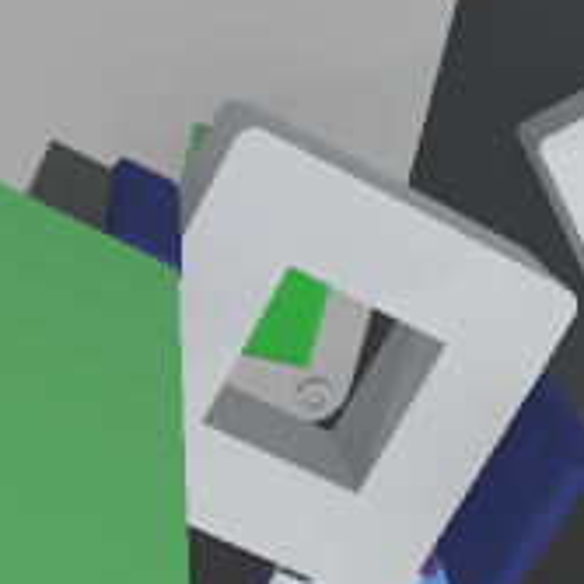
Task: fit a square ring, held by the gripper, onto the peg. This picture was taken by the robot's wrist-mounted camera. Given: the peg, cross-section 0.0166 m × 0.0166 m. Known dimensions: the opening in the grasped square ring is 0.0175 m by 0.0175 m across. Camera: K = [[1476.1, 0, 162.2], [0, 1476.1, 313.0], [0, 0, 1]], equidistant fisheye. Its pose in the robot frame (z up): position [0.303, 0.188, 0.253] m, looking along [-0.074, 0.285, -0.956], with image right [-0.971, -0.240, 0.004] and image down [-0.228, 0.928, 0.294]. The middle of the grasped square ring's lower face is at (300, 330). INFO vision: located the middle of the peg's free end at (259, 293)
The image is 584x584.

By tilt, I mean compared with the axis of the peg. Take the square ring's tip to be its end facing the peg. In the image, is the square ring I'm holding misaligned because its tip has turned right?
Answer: No
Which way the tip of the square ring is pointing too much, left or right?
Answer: It points too much to the left.
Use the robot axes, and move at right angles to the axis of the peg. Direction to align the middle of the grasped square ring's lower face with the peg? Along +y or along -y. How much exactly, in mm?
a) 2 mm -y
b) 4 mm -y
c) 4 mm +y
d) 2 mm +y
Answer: d
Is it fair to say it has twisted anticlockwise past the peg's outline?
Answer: No
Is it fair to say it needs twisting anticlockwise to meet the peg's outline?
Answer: Yes
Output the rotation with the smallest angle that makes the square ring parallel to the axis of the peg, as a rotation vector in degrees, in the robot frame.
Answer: [0, 3, 0]
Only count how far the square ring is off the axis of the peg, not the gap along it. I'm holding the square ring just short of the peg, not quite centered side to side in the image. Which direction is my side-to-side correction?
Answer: Leftward.
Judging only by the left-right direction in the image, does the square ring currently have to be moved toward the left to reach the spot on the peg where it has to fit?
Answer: Yes
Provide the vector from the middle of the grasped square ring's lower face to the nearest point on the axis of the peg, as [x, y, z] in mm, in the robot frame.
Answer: [2.9, 1.8, 0.0]
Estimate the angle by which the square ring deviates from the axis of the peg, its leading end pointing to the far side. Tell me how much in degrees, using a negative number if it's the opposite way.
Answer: -1
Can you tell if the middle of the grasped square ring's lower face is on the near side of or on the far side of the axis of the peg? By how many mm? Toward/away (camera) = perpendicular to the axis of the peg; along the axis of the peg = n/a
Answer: 0 mm
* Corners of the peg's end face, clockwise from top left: (217, 227), (327, 253), (299, 357), (191, 333)
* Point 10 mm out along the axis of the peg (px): (265, 319)
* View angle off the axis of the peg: 17 degrees
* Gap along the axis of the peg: 18 mm
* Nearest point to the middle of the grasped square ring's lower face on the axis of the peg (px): (270, 340)
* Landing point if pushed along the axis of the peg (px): (287, 285)
